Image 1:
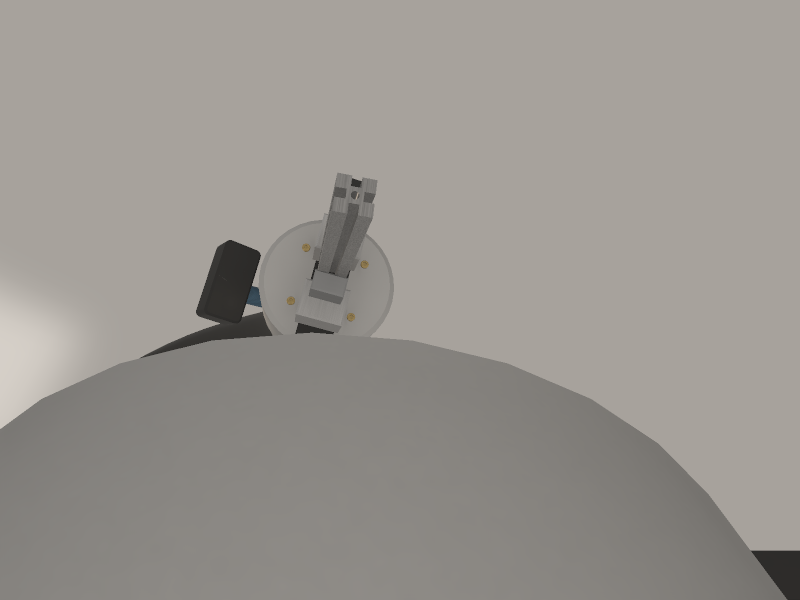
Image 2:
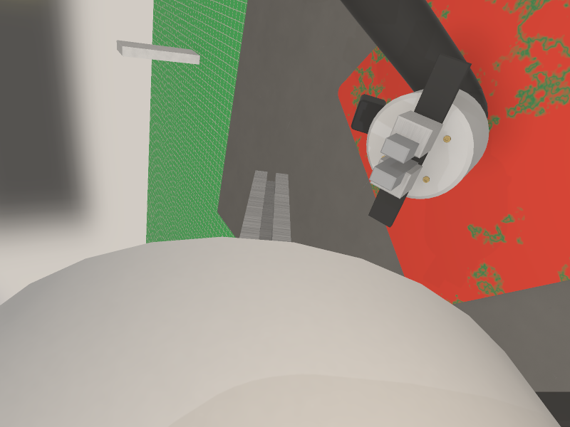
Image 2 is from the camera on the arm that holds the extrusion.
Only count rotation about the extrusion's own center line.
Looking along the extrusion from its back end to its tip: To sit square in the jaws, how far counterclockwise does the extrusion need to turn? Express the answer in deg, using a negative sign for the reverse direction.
7
